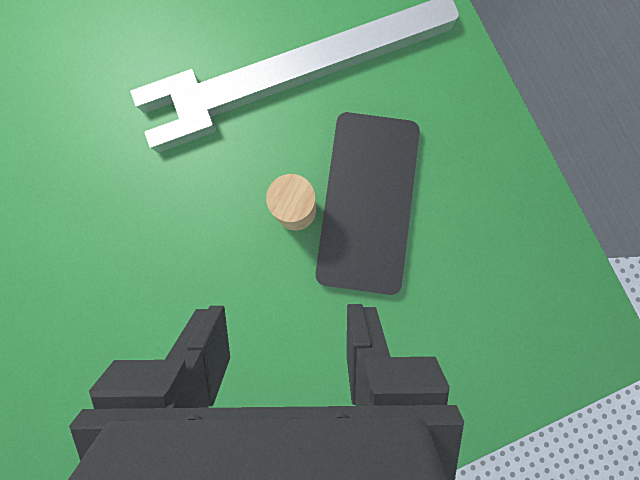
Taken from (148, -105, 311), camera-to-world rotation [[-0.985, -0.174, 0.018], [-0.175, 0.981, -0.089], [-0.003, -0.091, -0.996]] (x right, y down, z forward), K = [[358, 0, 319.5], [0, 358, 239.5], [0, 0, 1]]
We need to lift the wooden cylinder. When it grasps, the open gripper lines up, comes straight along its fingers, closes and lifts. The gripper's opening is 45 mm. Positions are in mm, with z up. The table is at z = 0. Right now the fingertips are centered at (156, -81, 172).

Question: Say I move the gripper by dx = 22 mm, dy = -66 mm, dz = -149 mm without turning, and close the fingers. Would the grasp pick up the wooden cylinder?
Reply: Yes

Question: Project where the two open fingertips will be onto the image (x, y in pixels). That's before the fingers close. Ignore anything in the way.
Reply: (265, 215) and (320, 214)

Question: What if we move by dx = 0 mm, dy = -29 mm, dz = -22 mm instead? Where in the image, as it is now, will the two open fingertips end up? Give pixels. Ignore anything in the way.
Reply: (253, 260) and (353, 259)

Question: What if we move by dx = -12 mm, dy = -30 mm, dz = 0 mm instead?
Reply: (273, 260) and (390, 259)

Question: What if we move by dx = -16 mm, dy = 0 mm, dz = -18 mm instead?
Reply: (275, 332) and (380, 330)

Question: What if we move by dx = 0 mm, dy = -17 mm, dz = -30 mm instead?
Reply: (251, 286) and (348, 285)

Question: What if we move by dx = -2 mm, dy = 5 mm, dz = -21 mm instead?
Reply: (243, 336) and (346, 335)

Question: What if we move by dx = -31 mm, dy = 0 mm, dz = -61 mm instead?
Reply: (312, 324) and (395, 323)

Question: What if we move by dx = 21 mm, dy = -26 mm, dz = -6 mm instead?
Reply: (192, 257) and (304, 255)

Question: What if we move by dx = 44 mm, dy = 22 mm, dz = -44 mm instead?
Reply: (156, 345) and (246, 344)
